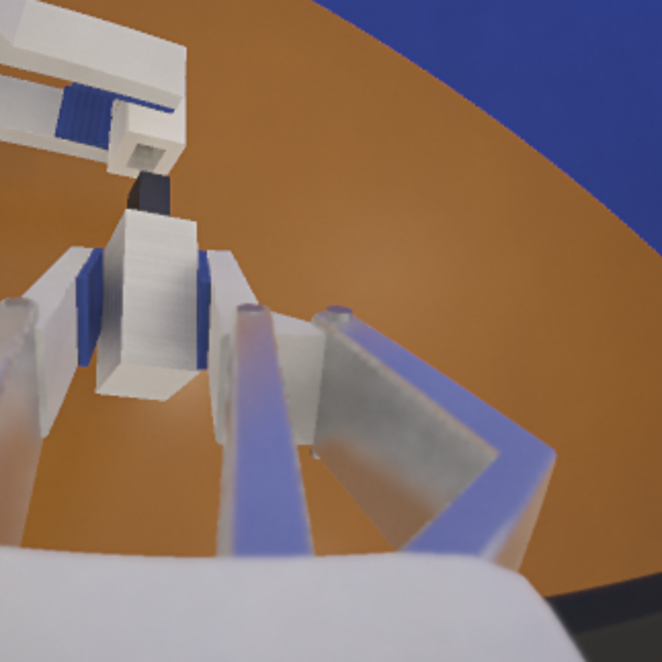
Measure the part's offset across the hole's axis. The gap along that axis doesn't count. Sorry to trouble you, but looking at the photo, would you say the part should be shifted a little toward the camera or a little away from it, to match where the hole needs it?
away

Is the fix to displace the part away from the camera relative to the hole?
Yes

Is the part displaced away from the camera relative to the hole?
No

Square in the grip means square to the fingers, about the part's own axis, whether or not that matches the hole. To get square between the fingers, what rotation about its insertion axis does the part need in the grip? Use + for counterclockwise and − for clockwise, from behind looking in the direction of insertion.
19°

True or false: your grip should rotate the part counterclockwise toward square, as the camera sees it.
True

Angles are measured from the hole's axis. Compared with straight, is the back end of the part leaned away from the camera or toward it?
Toward the camera

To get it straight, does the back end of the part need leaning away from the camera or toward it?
Away from the camera

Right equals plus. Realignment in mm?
-1.2 mm

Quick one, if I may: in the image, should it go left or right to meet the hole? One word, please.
left

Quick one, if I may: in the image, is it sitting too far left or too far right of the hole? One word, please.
right
